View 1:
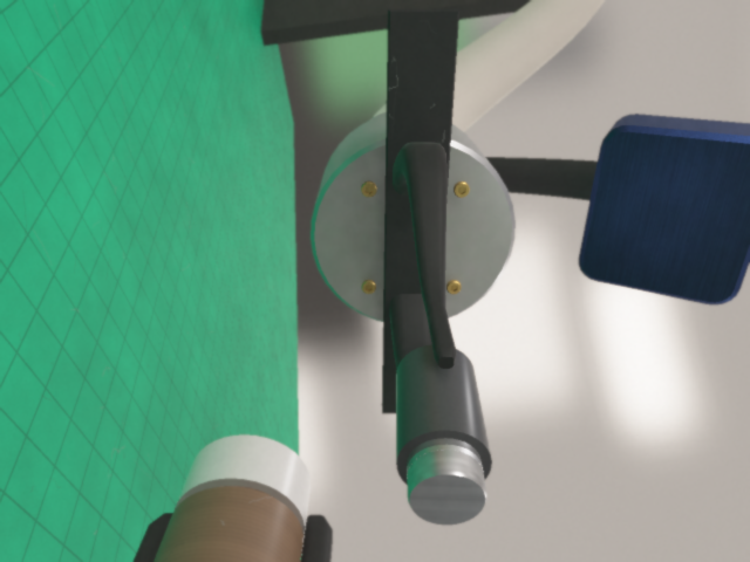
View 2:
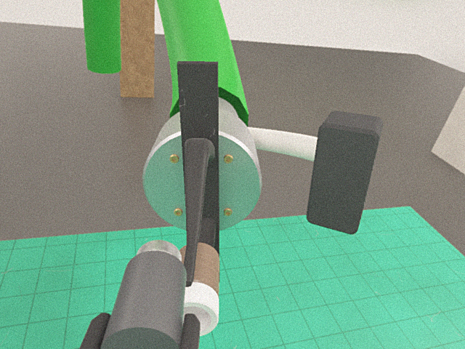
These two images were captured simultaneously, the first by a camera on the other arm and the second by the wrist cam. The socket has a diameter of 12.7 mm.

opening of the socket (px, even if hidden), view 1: x=251, y=478
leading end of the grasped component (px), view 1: x=447, y=500
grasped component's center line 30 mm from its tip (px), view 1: x=435, y=376
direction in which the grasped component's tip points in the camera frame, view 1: [-0.04, 0.50, -0.87]
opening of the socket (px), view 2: x=192, y=320
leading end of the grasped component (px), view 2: x=159, y=257
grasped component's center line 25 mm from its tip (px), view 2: x=144, y=333
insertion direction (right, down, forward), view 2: [-0.01, -0.46, 0.89]
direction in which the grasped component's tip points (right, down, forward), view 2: [-0.06, -0.44, 0.90]
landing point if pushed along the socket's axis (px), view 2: x=161, y=250
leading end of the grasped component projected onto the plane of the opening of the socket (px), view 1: x=449, y=517
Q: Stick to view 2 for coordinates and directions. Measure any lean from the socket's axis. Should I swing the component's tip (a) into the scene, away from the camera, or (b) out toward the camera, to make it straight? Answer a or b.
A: b
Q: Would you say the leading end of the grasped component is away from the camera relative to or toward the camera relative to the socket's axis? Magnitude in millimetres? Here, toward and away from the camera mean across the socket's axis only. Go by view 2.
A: toward, 27.4 mm
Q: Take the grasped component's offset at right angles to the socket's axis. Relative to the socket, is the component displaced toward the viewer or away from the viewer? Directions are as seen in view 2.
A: Toward the viewer
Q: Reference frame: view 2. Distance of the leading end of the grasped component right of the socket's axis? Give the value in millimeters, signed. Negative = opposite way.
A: -12.7
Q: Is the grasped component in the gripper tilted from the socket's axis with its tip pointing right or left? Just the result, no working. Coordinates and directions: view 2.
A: left
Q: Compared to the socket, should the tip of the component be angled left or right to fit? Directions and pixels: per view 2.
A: Right.
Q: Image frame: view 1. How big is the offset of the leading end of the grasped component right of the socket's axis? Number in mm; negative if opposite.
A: 29.5
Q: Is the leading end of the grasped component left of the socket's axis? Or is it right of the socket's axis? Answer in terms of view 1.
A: right
